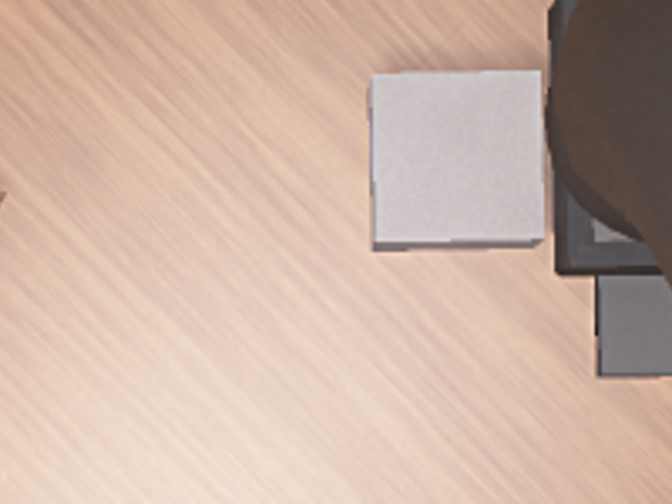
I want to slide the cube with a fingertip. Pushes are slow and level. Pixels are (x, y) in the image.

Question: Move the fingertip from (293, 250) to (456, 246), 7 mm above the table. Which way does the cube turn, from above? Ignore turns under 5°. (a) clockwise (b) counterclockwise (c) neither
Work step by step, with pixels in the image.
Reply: In the image, it goes mostly right.
The center of mass is at (454, 162). Projected to the push's height, it's at (452, 166).
The push's line passes below the center of mass.
Pushing right, below the center of mass, turns it counterclockwise.
Answer: b
